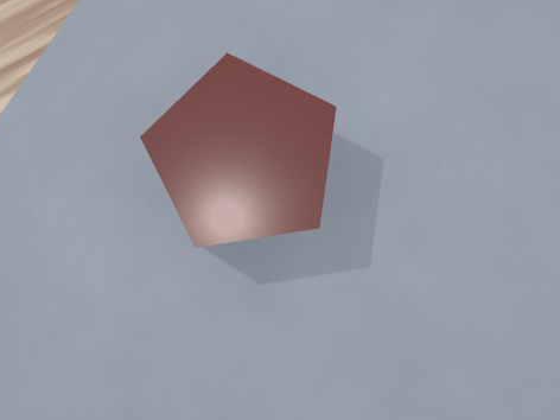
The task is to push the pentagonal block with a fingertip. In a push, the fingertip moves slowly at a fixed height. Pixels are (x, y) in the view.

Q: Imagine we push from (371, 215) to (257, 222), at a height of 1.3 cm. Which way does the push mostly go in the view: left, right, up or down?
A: left

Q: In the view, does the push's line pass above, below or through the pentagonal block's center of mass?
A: Below it

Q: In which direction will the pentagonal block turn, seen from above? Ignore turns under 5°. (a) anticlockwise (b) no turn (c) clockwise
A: c
